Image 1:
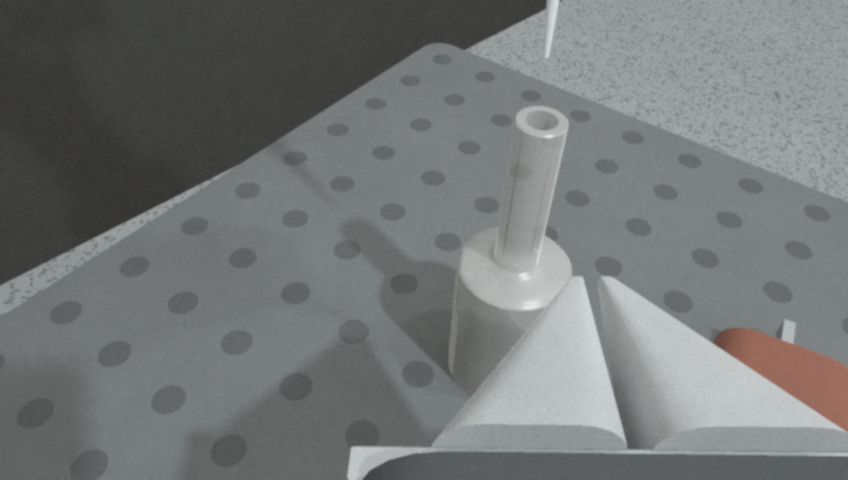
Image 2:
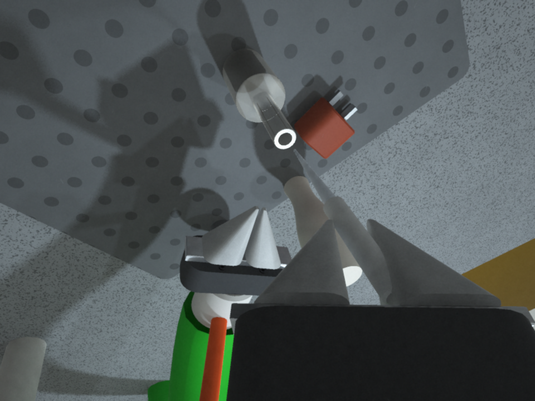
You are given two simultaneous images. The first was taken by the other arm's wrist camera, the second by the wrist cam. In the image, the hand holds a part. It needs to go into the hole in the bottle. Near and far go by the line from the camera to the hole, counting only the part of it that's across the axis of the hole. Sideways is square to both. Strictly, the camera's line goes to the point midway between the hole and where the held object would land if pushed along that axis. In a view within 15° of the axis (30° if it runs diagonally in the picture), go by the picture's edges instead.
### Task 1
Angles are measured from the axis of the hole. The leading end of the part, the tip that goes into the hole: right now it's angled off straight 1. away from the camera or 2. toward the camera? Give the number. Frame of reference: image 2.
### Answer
1
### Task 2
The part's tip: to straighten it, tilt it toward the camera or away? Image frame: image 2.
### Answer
Toward, by 4°.
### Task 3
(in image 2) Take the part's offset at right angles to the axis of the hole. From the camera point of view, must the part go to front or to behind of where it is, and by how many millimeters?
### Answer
To behind, 3.0 mm
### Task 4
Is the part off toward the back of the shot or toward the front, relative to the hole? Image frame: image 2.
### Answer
Toward the front
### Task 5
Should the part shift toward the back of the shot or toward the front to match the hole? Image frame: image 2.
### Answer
Toward the back
